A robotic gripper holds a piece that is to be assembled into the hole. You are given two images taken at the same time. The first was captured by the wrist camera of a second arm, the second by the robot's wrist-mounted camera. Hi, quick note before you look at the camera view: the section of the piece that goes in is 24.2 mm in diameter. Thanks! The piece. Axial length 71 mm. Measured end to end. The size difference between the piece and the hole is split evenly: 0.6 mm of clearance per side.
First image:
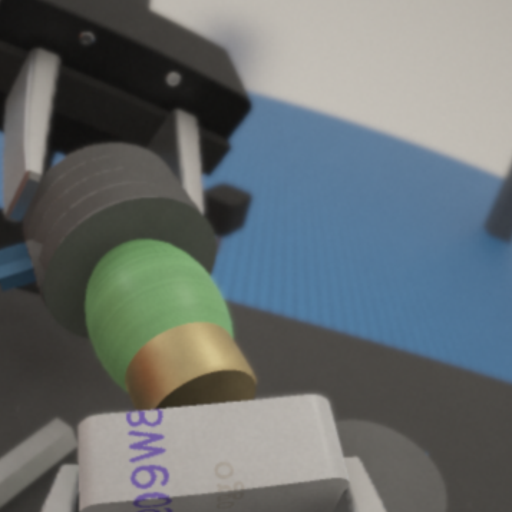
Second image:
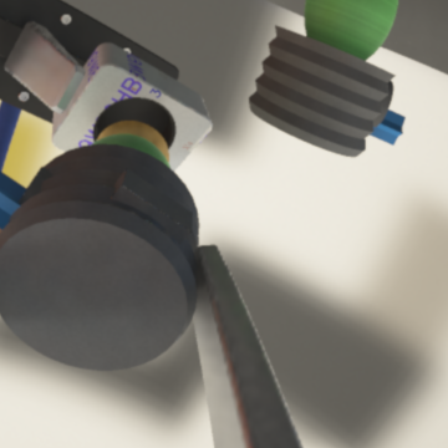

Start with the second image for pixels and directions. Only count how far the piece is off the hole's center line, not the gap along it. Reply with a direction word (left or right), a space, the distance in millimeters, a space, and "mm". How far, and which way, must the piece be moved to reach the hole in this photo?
right 1.9 mm
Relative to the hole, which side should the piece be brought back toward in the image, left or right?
Right
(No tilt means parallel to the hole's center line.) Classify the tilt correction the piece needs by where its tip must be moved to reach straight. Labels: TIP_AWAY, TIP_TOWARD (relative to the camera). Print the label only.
TIP_TOWARD
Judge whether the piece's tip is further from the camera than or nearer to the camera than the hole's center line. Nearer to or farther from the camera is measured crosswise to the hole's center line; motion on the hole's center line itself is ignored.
further
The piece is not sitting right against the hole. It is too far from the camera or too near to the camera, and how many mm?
Too far from the camera, by 2.7 mm.
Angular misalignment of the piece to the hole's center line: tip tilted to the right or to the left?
right
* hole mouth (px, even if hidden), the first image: (206, 452)
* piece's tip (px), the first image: (203, 409)
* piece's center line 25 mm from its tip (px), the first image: (158, 322)
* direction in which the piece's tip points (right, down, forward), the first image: [0.40, 0.72, -0.56]
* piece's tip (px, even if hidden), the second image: (131, 154)
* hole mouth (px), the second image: (134, 133)
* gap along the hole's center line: 7.7 mm
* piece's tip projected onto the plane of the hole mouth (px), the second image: (129, 140)
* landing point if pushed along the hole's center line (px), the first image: (208, 444)
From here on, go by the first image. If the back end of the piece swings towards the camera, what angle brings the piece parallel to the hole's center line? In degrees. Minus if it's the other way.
+2.1
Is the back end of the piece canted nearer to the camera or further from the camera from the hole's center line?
further
